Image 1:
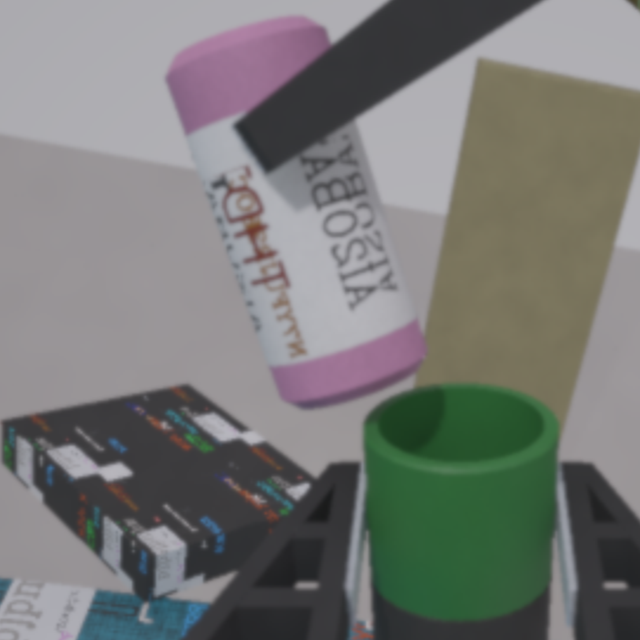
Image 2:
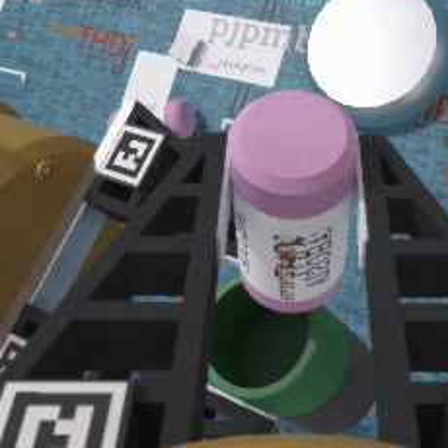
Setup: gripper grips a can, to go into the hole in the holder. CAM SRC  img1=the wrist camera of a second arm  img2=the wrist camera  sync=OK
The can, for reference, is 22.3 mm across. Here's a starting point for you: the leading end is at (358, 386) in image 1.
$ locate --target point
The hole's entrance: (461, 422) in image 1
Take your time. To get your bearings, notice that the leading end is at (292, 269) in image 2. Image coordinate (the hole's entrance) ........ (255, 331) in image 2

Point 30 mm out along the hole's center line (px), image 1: (461, 213)
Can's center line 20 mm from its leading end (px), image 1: (312, 251)
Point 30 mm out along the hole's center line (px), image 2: (199, 294)
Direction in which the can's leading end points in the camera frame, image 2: [-0.02, 0.59, 0.81]
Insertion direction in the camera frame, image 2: [0.29, 0.42, 0.86]
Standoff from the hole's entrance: 4.0 mm
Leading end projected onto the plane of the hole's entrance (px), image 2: (297, 274)
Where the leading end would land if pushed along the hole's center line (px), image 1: (359, 411)

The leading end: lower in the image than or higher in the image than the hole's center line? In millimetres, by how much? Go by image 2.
Higher, 11.9 mm

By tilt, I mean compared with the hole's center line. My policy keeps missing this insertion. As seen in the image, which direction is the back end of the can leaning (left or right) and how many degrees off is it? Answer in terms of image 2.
Right, 18 degrees

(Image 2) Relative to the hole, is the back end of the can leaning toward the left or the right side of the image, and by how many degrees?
Toward the right side, 18 degrees

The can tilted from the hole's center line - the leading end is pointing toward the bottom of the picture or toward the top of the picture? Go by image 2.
Down

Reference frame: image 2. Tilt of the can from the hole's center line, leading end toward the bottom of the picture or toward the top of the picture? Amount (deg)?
Down, 10°

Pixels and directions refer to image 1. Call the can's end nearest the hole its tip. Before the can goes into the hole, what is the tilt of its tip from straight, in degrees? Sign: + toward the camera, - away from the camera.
+13°

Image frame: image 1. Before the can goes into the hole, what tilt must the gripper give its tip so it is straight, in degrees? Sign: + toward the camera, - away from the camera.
-13°
